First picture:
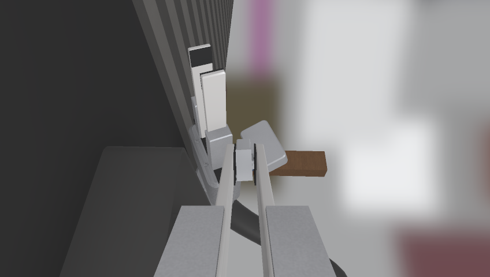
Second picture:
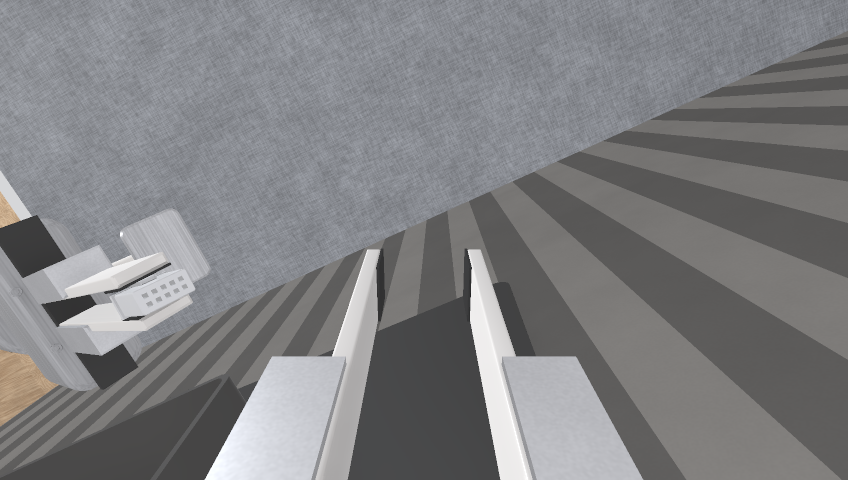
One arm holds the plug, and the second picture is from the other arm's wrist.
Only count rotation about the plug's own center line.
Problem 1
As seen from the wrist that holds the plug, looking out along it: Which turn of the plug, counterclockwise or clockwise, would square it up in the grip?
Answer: Clockwise
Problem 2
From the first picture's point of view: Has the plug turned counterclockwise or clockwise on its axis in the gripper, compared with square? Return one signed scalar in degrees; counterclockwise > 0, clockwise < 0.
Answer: 3
